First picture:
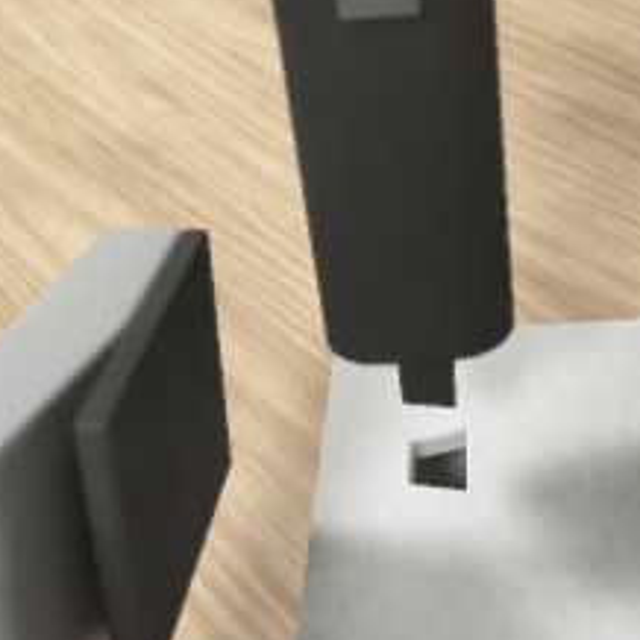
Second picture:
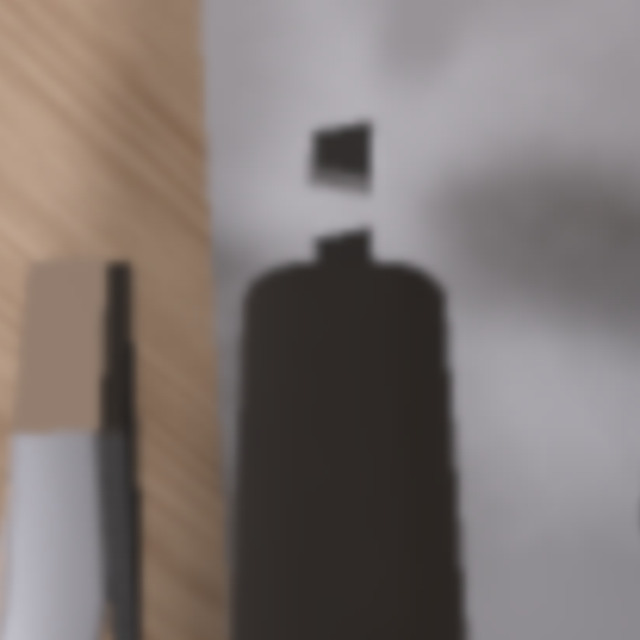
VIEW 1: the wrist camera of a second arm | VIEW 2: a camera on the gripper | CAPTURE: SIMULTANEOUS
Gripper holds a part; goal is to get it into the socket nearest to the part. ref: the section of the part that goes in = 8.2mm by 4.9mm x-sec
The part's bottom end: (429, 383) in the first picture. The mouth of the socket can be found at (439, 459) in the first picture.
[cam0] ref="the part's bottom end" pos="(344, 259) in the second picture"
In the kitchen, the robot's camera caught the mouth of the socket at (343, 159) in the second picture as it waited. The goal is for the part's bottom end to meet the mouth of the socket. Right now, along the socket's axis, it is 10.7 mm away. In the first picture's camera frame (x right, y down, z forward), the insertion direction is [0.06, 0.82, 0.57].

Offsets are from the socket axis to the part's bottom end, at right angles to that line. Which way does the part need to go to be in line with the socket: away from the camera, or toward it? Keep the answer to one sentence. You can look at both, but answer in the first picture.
It needs to go away from the camera.
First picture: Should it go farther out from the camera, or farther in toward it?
Farther out from the camera, 2 mm.
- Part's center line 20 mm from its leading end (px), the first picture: (408, 194)
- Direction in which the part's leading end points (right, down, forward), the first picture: [0.06, 0.82, 0.57]
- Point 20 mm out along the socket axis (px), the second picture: (345, 328)
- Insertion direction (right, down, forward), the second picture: [0.01, -0.70, 0.71]
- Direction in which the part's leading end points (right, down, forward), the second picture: [0.01, -0.70, 0.71]
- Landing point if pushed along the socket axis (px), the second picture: (343, 173)
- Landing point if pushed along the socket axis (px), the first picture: (438, 470)
